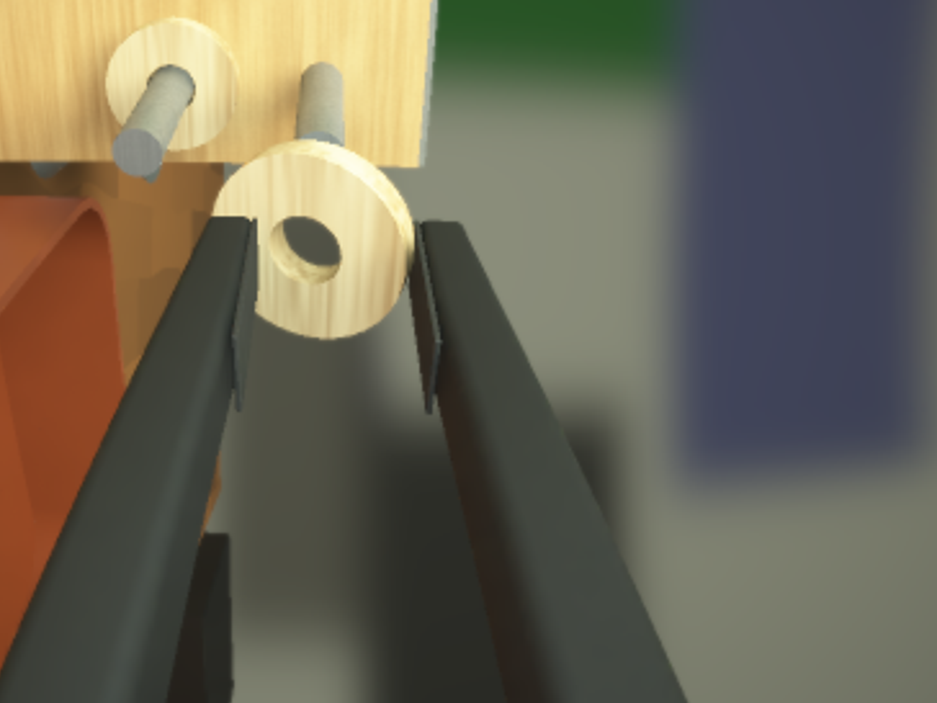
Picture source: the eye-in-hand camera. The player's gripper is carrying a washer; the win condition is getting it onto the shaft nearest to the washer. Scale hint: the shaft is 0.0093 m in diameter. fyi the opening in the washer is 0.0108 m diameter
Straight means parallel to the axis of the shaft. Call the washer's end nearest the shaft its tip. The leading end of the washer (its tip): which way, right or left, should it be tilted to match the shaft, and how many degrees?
Left, 19°
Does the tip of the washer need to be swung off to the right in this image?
No.
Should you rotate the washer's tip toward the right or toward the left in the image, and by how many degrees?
Toward the left, 19°
